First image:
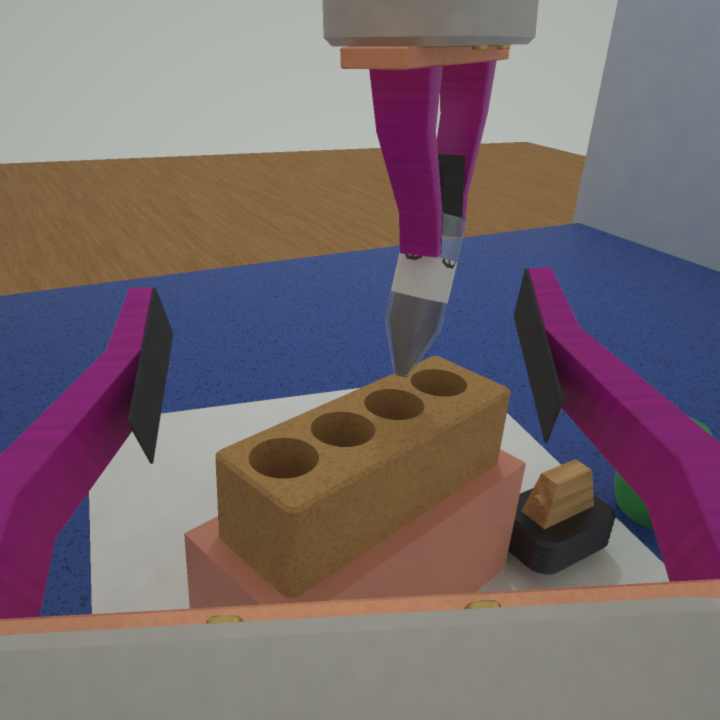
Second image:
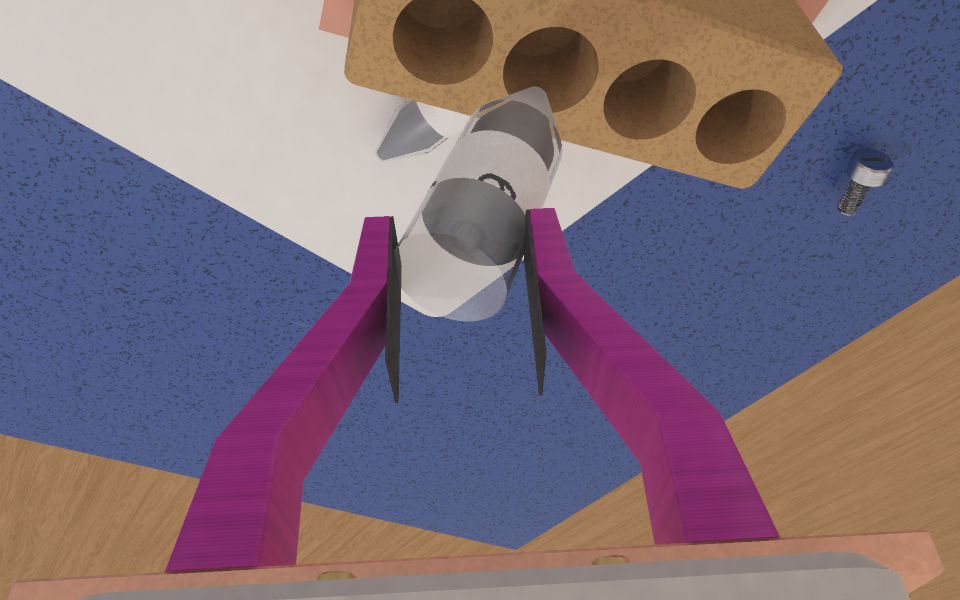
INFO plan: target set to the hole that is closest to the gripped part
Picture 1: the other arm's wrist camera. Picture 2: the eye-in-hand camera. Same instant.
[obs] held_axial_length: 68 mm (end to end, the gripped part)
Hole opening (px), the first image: [394, 403]
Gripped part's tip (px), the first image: [400, 375]
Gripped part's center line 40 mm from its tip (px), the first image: [422, 282]
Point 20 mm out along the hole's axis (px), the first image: [398, 361]
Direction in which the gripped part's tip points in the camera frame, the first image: [-0.22, 0.97, 0.14]
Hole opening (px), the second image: [550, 72]
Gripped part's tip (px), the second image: [536, 97]
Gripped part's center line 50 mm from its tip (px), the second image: [476, 221]
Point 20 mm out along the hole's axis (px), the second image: [559, 115]
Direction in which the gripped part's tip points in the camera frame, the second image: [0.30, -0.71, 0.64]
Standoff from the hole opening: 11.4 mm
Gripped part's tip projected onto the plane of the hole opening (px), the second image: [531, 73]
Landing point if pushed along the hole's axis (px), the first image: [398, 398]

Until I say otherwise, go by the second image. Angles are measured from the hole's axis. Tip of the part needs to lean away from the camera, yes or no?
No

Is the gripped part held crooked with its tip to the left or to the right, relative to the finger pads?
Right

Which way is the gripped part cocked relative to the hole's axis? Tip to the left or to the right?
Right

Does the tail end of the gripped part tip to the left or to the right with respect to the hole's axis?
Left

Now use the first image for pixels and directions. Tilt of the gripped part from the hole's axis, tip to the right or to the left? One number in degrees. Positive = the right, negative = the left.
-7
